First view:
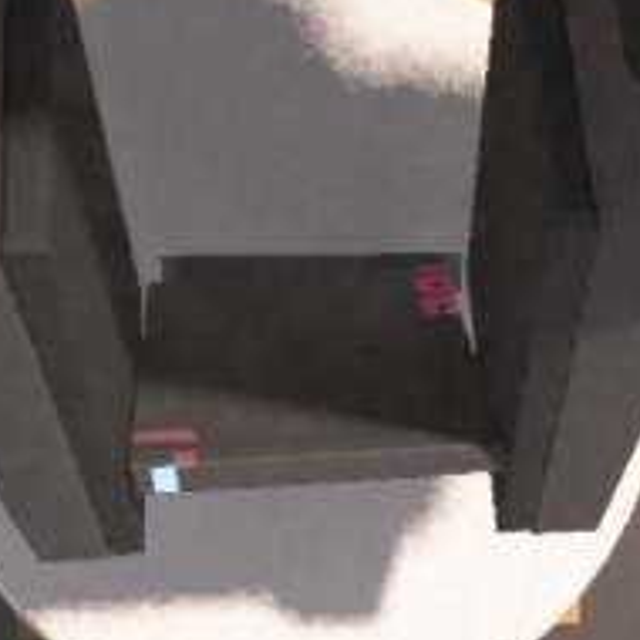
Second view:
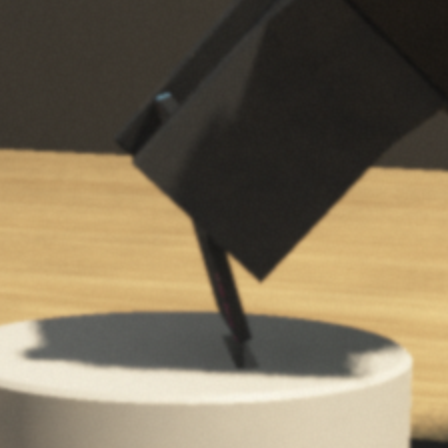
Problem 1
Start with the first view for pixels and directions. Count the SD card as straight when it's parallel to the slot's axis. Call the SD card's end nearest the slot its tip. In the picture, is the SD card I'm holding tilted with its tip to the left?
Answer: Yes
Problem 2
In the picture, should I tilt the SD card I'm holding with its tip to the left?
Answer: No
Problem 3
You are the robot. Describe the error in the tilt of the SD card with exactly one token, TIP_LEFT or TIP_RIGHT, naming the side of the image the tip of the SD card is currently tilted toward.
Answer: TIP_LEFT
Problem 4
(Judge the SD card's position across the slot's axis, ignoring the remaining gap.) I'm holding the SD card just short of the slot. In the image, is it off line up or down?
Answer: down
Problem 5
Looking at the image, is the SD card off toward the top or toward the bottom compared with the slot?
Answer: It's off toward the bottom of the image.
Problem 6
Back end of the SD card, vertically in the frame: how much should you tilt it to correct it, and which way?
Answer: 17°, up
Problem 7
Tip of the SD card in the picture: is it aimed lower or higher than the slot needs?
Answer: higher
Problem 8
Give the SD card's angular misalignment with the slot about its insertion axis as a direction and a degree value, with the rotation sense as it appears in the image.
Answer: anticlockwise 2 deg
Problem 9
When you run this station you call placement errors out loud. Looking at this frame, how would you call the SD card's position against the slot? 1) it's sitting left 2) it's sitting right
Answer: 1
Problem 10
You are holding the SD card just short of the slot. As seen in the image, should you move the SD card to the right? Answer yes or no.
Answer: Yes
